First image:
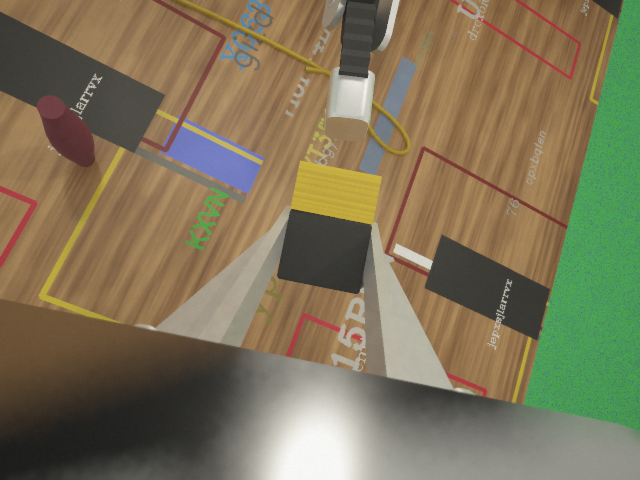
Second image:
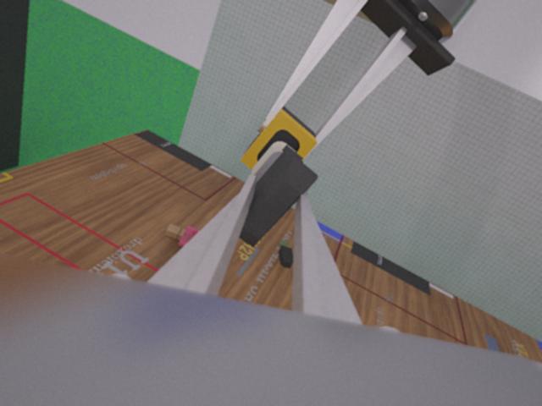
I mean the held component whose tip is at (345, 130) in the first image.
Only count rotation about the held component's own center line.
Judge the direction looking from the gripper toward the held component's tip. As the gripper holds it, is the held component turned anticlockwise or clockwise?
Clockwise
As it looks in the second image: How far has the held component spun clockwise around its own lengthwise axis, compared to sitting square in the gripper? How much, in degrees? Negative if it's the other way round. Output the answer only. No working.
+29
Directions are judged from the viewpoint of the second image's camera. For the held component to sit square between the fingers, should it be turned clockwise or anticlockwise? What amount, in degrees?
29 deg anticlockwise
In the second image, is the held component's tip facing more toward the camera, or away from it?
Away
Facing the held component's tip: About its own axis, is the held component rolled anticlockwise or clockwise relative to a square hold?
Anticlockwise
